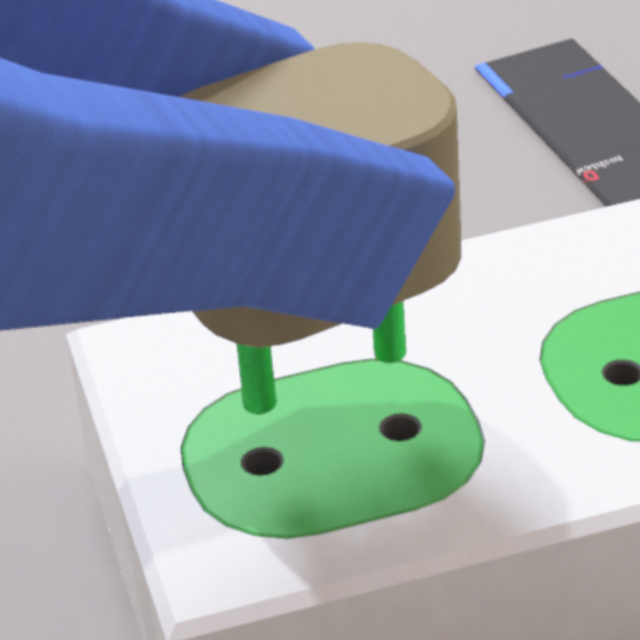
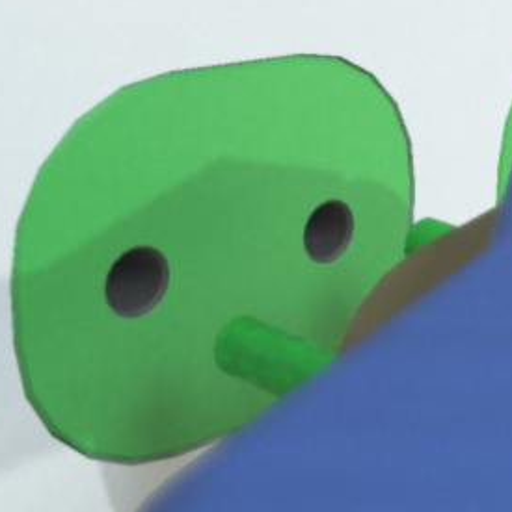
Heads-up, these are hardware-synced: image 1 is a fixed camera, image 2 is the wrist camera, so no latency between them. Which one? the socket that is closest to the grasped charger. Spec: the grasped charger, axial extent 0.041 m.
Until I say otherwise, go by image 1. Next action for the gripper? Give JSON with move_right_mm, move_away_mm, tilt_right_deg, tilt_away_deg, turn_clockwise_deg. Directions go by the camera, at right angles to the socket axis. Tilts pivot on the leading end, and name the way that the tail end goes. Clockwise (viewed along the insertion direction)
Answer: {"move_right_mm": 0.1, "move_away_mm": -0.2, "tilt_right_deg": 0, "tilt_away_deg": 0, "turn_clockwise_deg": 11}

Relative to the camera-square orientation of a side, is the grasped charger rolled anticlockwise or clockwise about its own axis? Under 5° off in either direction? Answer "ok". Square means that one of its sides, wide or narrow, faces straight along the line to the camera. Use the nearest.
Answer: Anticlockwise
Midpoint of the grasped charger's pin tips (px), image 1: (325, 380)
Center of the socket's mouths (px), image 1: (331, 444)
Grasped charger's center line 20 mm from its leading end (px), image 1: (315, 255)
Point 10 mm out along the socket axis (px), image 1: (326, 385)
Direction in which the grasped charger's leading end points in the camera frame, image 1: [0.08, 0.81, 0.58]
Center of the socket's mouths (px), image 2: (239, 255)
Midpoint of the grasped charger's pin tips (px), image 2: (331, 288)
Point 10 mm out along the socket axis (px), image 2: (325, 288)
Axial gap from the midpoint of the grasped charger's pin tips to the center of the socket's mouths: 10.7 mm
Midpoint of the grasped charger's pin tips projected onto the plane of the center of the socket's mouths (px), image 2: (239, 253)
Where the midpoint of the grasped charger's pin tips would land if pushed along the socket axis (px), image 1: (331, 443)

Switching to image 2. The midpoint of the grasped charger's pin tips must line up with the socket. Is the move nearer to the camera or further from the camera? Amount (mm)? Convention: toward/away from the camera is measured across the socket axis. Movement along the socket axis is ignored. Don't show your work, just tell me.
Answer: 0.1 mm further

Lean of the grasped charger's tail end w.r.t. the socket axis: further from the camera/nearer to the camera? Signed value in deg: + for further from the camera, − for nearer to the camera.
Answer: 0.0
